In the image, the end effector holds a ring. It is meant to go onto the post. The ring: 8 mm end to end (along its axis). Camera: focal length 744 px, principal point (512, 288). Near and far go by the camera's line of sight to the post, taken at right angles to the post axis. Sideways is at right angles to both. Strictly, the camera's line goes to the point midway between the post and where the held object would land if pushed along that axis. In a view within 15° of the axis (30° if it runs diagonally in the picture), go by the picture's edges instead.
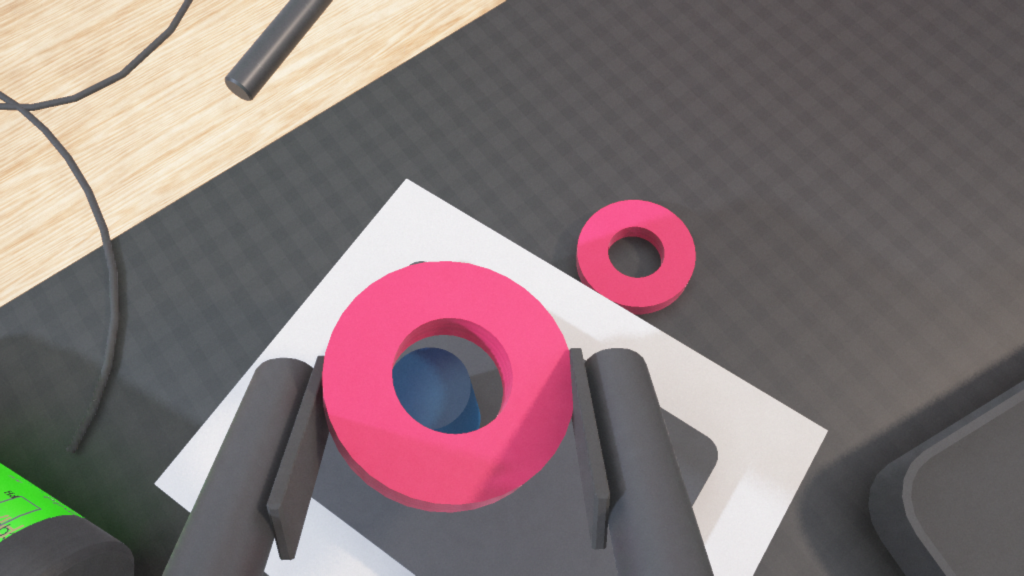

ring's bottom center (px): (446, 388)
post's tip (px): (428, 387)
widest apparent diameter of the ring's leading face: 240 px
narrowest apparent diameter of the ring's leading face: 229 px
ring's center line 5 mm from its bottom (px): (450, 379)
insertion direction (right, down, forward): [0.03, 0.38, 0.93]
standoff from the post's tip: 5 mm
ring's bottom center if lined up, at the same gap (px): (424, 380)
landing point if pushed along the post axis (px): (449, 396)
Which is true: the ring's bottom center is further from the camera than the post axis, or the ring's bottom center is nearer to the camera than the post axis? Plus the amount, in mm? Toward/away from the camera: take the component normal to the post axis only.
3 mm nearer
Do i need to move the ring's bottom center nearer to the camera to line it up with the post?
no
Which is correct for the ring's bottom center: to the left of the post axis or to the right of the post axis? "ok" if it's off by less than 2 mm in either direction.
right
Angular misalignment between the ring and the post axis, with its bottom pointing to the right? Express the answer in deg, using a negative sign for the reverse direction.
-14
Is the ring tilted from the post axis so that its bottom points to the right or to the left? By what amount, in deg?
14° left
